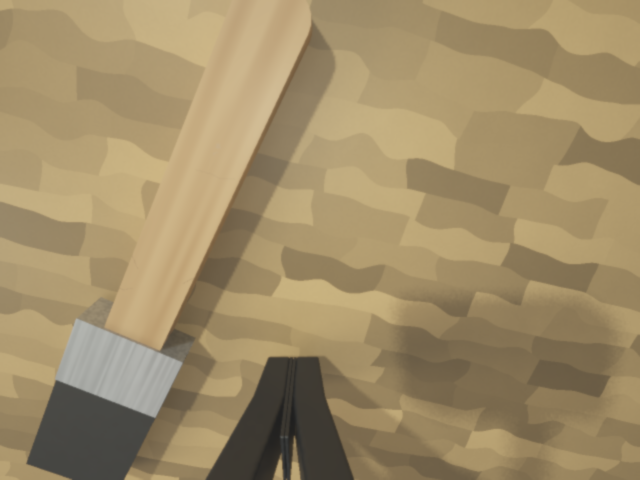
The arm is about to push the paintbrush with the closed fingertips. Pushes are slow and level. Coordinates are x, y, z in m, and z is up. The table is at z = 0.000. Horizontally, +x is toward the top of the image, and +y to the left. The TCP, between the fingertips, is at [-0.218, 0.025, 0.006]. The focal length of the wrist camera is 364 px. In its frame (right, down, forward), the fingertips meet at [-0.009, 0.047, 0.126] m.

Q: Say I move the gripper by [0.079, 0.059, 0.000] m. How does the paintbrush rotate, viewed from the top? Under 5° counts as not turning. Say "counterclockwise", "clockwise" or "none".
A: counterclockwise

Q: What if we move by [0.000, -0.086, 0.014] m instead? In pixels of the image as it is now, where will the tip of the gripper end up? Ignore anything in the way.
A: [567, 409]

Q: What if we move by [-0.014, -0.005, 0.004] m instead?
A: [308, 415]

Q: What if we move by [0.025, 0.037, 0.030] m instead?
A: [131, 378]

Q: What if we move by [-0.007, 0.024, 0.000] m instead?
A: [225, 393]
